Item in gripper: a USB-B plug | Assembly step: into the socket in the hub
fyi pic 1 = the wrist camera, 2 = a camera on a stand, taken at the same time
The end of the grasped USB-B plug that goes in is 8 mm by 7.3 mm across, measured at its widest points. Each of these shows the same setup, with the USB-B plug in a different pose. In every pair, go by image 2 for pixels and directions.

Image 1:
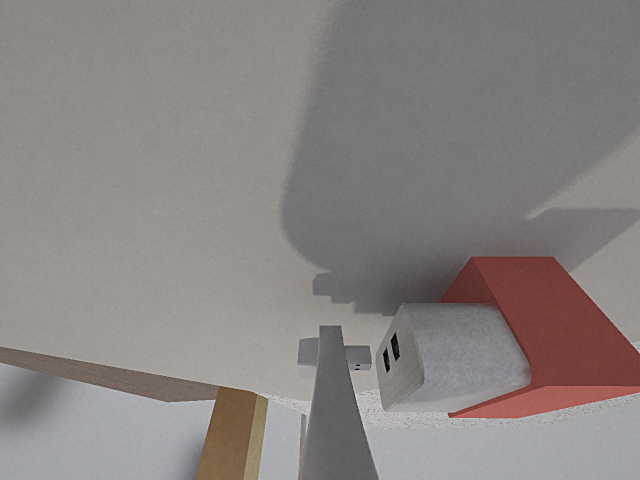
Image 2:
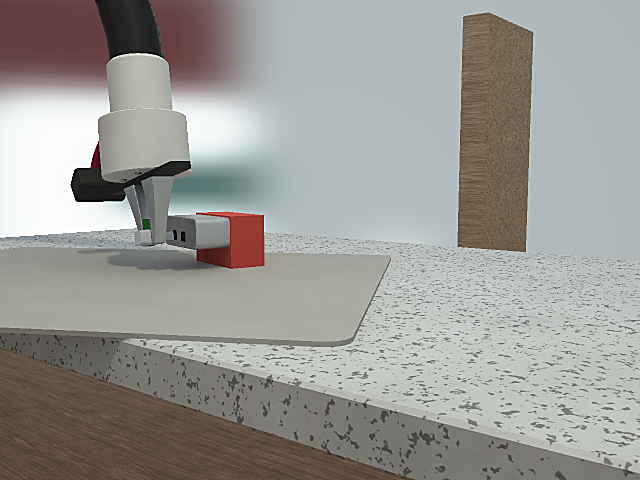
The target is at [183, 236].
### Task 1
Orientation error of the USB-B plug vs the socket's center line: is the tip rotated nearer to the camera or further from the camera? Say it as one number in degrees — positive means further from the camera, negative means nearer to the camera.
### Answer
0

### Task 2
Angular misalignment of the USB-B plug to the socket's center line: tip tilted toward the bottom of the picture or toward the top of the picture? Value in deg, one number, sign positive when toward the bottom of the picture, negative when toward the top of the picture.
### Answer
0

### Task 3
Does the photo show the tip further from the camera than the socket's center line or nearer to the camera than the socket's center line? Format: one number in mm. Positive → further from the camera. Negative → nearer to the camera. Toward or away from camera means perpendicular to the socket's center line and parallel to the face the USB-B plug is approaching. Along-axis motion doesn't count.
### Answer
+4.2

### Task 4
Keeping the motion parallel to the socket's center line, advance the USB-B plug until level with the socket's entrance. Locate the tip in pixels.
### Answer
[181, 235]

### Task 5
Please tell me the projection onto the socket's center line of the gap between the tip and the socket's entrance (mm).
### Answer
8.2

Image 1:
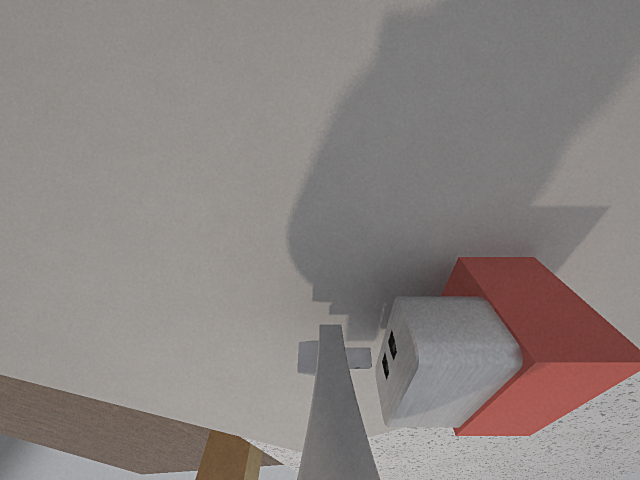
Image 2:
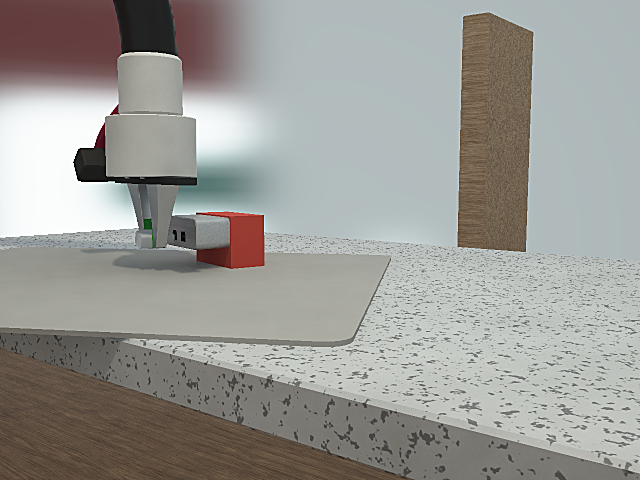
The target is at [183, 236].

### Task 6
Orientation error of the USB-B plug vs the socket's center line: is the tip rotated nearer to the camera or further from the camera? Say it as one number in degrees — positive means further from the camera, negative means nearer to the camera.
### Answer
0

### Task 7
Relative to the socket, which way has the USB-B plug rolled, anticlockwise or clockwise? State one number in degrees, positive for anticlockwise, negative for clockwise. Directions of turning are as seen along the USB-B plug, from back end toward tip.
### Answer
-19

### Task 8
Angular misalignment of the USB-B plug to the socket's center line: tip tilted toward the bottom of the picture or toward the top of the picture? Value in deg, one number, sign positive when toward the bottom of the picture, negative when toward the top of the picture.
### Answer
0

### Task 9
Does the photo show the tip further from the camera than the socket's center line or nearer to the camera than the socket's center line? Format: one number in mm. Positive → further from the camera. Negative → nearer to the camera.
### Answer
+5.0

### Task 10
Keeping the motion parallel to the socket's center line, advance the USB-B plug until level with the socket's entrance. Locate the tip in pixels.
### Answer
[180, 237]

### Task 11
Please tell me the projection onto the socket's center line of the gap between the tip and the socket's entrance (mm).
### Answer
7.4

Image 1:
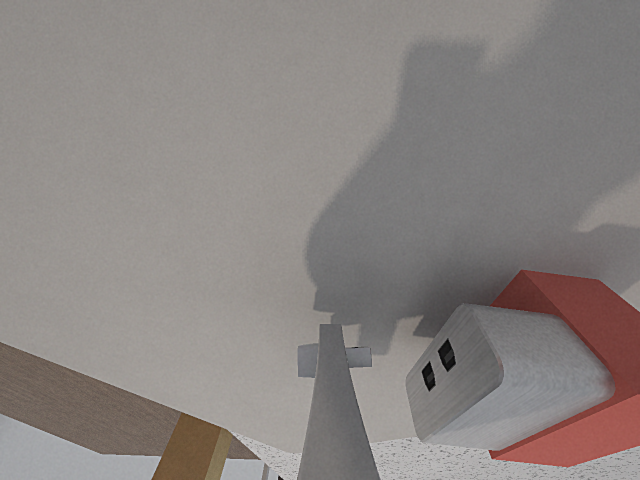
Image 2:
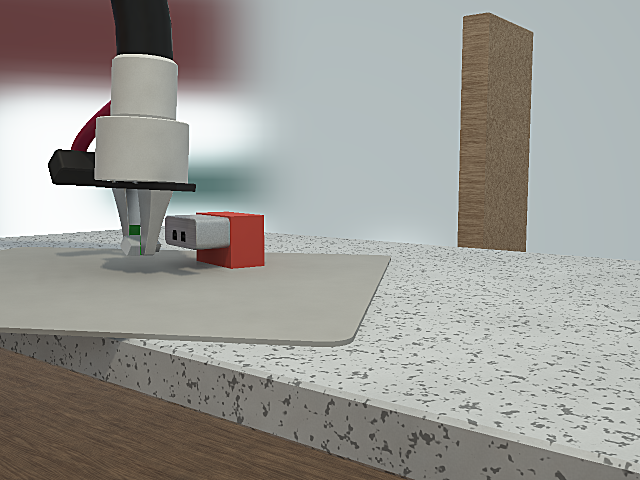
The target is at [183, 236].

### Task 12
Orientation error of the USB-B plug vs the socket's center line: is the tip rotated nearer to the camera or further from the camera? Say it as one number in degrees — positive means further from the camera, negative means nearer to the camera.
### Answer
+11

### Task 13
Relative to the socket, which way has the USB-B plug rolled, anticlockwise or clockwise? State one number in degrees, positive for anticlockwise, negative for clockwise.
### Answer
-32

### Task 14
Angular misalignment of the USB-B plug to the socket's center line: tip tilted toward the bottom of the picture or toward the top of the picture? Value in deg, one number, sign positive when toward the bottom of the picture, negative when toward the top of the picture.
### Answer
+3

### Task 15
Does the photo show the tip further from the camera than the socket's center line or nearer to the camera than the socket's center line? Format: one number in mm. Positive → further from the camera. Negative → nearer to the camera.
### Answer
-0.7

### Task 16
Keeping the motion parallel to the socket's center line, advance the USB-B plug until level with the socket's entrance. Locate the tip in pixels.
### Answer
[183, 244]

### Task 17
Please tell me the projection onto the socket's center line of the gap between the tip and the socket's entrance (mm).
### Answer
23.2
